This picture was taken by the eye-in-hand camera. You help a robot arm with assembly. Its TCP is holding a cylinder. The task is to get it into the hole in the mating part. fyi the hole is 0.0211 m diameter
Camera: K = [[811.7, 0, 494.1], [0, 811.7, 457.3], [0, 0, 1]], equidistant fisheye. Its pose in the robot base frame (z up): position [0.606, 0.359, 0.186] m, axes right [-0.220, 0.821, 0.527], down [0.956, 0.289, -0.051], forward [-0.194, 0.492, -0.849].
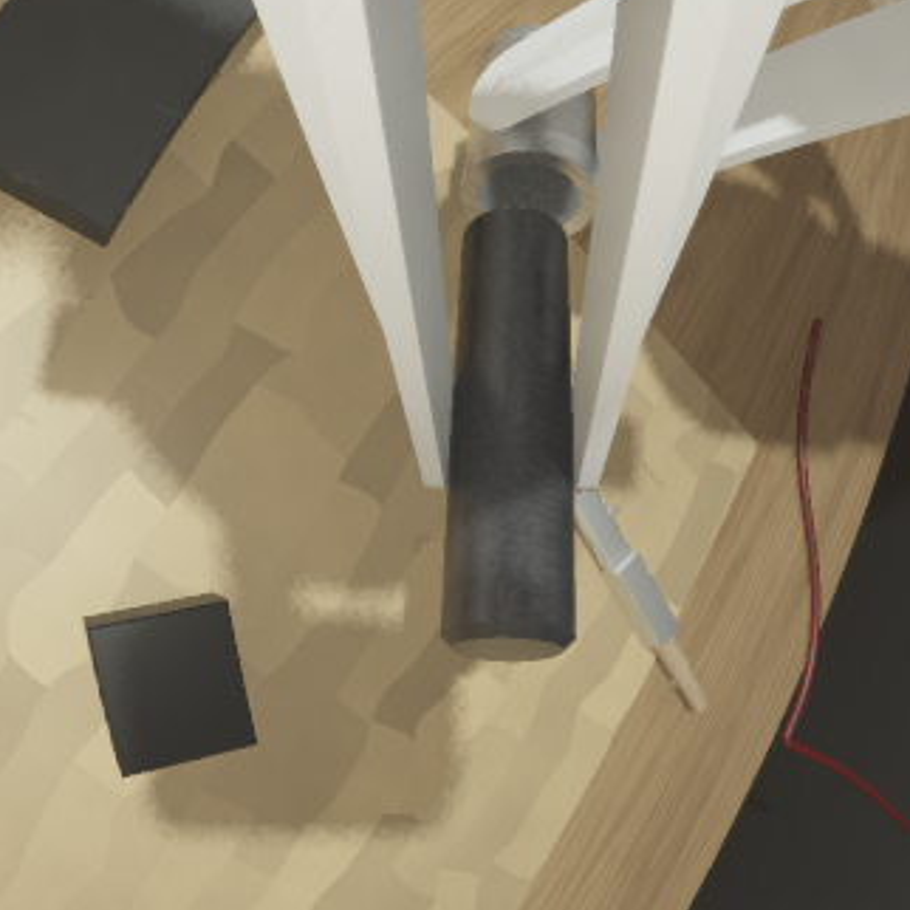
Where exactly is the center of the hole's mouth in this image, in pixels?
(529, 199)
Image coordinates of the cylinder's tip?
(515, 235)
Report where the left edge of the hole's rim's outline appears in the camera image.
(477, 196)
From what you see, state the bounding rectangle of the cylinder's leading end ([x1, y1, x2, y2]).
[472, 206, 557, 262]
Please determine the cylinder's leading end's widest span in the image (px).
85
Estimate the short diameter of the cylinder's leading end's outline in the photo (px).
56
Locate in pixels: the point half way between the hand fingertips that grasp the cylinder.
(511, 450)
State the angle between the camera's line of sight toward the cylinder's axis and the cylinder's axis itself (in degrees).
48
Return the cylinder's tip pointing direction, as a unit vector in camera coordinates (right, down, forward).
[0.03, -0.90, 0.44]
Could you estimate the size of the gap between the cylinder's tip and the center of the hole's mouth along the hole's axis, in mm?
10.9
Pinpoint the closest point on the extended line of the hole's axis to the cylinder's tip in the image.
(526, 239)
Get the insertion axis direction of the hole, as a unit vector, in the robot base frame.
[-0.96, 0.00, -0.28]
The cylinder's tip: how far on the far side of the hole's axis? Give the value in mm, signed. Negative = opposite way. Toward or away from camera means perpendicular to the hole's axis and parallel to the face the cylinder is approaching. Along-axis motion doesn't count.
-0.9
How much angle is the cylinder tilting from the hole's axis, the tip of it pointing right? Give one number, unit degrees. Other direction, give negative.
-2
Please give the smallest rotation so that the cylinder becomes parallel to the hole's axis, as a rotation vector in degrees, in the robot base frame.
[0, 2, -1]
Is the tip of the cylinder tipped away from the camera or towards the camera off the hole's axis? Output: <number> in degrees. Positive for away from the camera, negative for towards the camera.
1
